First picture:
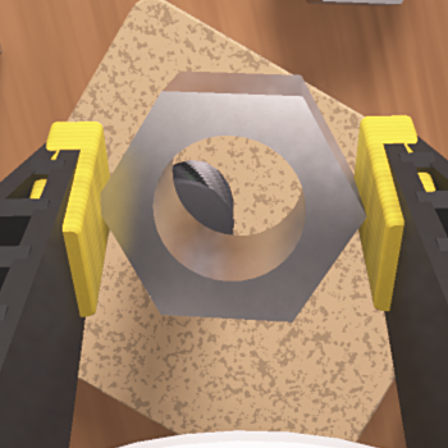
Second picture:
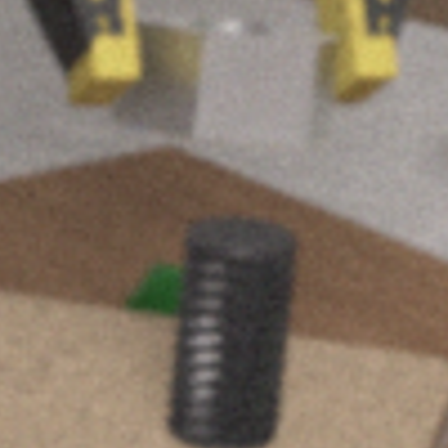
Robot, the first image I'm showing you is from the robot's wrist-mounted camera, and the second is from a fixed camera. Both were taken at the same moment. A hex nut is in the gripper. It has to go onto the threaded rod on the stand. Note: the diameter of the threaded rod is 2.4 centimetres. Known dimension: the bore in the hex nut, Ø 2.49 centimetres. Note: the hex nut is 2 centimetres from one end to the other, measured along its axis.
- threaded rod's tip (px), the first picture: [182, 231]
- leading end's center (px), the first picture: [237, 173]
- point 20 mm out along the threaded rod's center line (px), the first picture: [176, 251]
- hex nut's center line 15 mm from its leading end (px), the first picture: [231, 199]
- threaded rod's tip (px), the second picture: [242, 233]
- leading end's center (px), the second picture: [220, 131]
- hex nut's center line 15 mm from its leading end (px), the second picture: [229, 55]
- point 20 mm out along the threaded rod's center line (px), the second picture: [251, 139]
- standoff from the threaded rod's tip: 27.1 mm
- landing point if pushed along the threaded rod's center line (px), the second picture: [207, 263]
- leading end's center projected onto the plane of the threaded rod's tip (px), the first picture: [236, 158]
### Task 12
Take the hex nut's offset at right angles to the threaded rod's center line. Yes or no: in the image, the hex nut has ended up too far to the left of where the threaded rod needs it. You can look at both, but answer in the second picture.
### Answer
Yes
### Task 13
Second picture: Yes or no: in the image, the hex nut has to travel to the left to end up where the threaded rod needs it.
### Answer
No
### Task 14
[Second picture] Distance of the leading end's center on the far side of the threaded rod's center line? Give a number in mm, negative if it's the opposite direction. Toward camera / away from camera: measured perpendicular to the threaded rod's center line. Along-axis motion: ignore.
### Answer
-19.4
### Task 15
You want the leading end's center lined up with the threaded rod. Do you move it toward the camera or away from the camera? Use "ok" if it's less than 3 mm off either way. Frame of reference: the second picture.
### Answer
away
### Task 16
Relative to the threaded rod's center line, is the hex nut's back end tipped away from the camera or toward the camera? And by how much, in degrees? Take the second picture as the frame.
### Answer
away, 11°
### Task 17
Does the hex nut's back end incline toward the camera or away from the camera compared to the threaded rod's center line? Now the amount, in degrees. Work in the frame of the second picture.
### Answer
away, 11°
